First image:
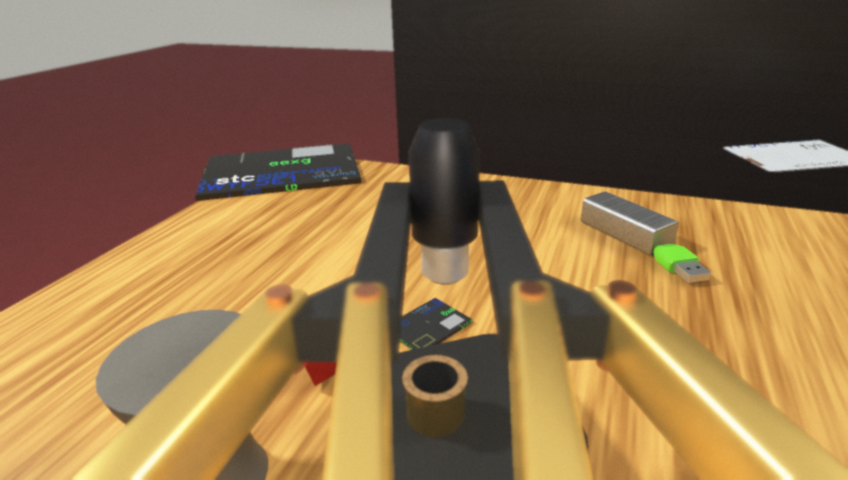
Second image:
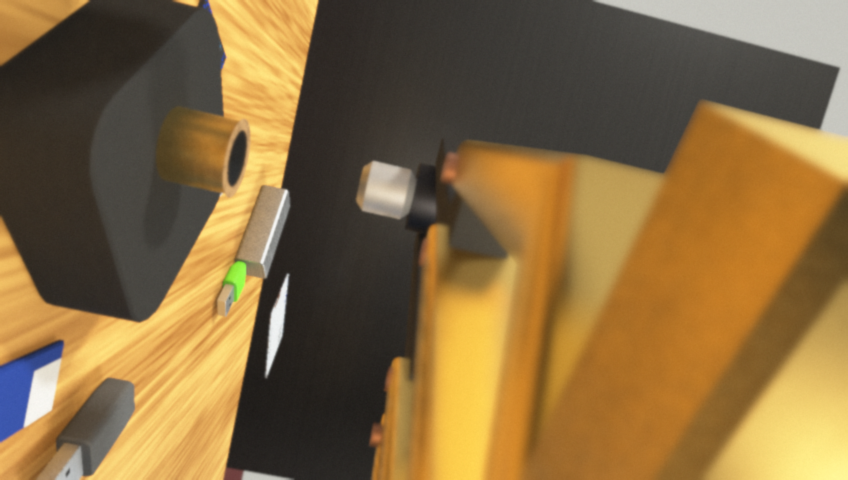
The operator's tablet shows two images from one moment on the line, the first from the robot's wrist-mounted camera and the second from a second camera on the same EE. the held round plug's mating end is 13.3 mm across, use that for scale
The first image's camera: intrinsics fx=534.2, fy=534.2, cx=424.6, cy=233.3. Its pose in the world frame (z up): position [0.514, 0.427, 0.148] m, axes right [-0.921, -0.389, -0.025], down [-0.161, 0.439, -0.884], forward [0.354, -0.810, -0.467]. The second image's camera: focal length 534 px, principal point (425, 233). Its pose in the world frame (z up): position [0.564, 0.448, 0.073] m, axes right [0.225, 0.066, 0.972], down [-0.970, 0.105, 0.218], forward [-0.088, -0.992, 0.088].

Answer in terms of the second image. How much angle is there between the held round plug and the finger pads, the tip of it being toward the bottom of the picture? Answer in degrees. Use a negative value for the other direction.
0
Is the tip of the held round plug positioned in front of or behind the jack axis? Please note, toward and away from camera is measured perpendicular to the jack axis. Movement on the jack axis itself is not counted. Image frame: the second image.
behind
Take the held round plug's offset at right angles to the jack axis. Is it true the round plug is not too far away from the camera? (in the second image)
No
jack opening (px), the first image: (434, 377)
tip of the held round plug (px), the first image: (445, 276)
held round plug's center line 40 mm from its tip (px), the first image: (444, 140)
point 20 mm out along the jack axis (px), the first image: (433, 322)
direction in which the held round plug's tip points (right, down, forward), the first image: [0.02, 0.88, 0.47]
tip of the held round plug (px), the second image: (360, 184)
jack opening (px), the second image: (237, 158)
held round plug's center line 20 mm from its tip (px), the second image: (434, 201)
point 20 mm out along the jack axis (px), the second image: (320, 177)
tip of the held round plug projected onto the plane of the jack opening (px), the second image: (248, 158)
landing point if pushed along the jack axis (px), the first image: (445, 355)
